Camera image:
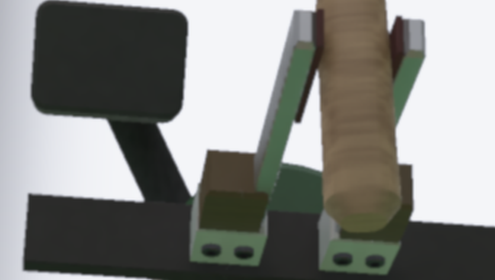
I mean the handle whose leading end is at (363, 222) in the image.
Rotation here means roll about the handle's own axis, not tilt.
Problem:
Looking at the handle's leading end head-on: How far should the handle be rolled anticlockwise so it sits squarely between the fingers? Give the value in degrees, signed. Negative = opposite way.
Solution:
-13
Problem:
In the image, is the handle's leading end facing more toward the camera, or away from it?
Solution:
toward
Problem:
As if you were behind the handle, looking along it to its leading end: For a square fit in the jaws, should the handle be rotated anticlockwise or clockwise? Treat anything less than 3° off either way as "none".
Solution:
anticlockwise
